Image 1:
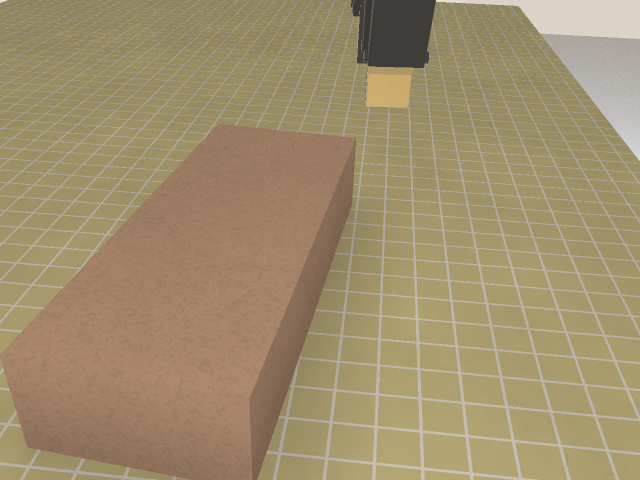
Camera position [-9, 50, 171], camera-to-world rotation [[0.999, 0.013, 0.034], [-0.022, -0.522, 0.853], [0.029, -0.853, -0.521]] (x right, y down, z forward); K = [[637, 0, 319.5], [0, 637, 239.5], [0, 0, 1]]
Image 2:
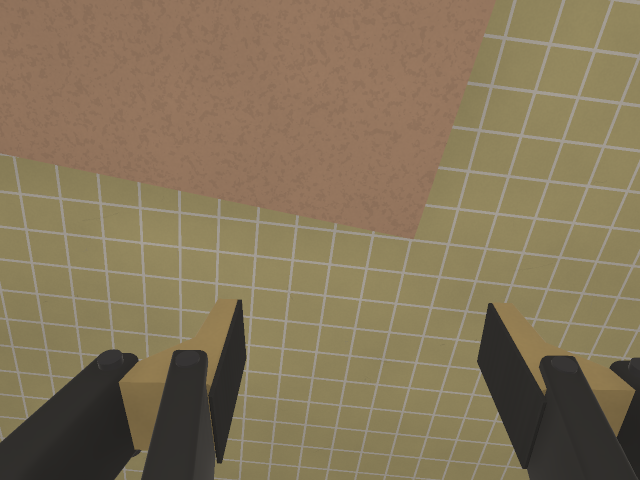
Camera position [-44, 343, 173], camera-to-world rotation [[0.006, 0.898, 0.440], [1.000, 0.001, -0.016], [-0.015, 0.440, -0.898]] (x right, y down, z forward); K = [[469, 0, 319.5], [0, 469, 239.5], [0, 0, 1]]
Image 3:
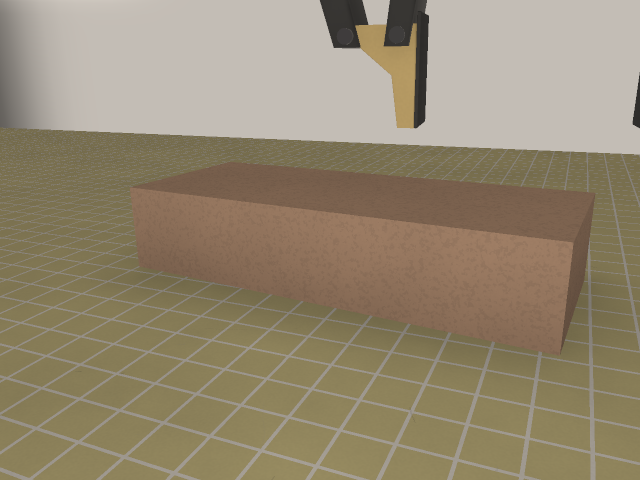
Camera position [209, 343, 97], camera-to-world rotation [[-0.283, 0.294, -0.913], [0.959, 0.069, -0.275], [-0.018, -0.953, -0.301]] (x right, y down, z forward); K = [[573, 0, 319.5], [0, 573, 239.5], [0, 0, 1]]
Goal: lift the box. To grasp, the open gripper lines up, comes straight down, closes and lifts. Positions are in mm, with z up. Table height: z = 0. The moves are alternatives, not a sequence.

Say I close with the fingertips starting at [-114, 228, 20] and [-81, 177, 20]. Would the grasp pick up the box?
No.

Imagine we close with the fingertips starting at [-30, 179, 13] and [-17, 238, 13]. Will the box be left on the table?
Yes
